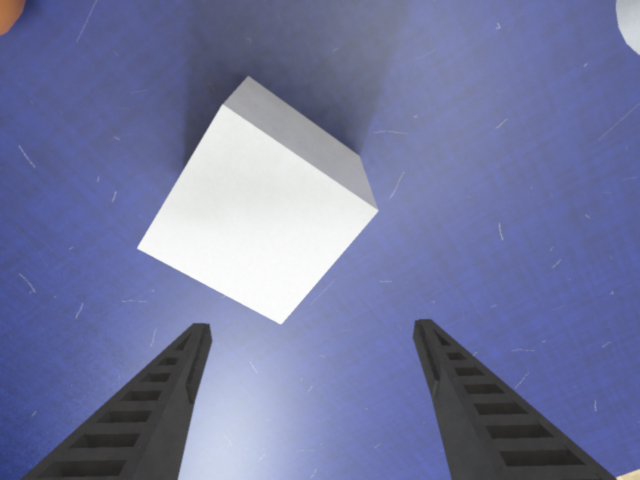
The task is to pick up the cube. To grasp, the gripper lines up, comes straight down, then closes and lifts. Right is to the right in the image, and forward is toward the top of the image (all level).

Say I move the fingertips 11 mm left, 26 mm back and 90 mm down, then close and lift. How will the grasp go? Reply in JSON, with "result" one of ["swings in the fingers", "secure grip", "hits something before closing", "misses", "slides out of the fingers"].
{"result": "hits something before closing"}
